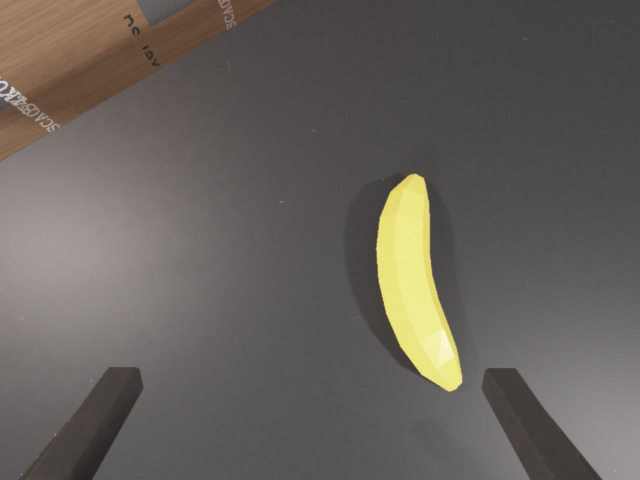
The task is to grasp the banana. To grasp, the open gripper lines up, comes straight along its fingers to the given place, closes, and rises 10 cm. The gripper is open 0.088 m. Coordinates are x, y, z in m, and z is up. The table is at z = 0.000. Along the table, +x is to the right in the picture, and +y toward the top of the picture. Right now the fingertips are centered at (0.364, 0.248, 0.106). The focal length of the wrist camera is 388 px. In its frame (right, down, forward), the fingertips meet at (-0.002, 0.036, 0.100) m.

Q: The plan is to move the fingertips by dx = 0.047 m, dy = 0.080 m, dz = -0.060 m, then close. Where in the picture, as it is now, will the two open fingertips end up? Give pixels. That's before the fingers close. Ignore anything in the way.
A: (319, 177) and (511, 179)

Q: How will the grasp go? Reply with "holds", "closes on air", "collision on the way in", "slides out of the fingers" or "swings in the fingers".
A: closes on air

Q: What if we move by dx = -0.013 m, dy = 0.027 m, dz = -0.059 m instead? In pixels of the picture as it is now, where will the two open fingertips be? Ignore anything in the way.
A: (178, 293) and (386, 294)

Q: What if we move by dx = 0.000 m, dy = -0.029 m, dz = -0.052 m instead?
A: (195, 443) and (430, 443)

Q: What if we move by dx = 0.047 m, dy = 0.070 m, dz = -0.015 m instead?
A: (323, 153) and (581, 155)

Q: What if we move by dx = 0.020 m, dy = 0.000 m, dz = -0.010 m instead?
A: (229, 373) and (537, 374)

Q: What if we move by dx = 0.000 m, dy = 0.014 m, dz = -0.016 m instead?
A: (169, 323) and (455, 324)

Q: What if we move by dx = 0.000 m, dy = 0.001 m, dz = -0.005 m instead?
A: (150, 371) and (474, 372)
